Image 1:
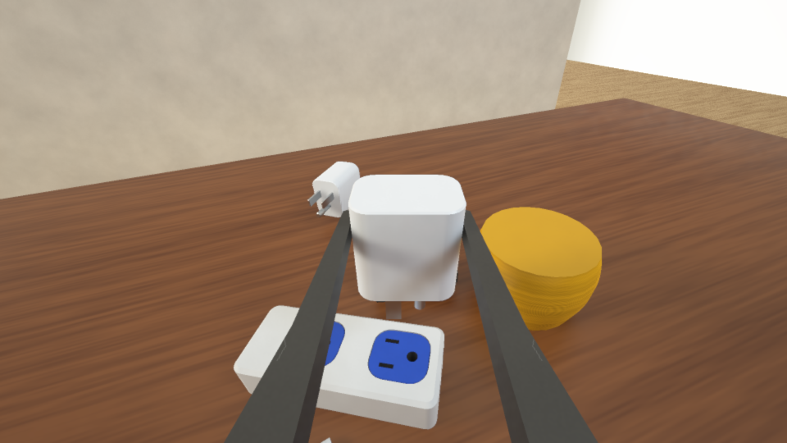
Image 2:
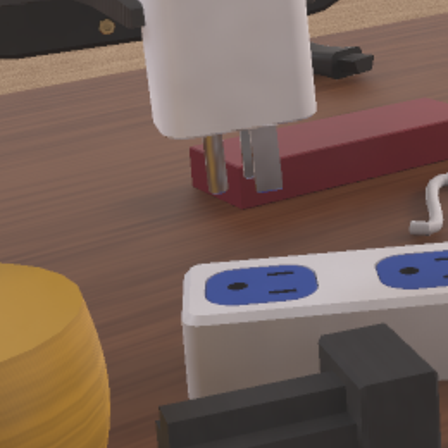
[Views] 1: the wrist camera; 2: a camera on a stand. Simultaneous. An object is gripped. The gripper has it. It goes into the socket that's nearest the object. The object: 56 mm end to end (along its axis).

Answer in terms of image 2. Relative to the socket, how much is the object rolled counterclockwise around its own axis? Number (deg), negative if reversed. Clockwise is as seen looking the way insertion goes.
11
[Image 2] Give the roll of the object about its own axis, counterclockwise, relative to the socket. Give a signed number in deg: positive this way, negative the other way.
11
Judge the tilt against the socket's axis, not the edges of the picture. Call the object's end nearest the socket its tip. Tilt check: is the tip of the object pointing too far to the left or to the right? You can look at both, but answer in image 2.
right
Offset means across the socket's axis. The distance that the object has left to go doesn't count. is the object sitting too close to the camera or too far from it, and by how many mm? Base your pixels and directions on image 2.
too close to the camera, 6 mm
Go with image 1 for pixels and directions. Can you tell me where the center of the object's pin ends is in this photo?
(406, 306)
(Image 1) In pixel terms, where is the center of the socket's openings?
(399, 354)
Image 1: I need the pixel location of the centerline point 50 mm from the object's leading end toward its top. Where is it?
(406, 207)
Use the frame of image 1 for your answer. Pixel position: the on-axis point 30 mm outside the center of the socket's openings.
(396, 313)
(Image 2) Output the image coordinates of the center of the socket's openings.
(261, 284)
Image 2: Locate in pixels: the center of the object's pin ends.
(242, 187)
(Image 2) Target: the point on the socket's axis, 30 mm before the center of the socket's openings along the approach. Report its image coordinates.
(252, 168)
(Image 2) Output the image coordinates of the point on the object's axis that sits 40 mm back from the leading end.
(223, 24)
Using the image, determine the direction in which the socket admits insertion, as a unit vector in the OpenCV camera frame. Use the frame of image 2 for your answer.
[0.06, 0.98, 0.21]
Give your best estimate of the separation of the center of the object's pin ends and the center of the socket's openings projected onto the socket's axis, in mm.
27 mm
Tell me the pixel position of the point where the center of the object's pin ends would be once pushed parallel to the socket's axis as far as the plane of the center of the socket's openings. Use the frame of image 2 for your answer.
(250, 294)
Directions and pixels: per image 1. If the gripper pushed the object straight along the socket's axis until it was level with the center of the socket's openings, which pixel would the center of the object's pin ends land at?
(408, 343)
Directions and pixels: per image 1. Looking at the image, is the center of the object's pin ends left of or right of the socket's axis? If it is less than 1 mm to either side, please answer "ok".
right
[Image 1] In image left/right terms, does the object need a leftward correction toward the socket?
Yes
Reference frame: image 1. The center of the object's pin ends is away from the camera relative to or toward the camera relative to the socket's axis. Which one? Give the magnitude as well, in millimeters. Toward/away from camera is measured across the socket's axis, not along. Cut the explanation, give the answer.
away, 6 mm
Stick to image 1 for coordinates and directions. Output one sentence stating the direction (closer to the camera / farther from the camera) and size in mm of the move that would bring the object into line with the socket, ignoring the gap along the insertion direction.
Move it 6 mm closer to the camera.
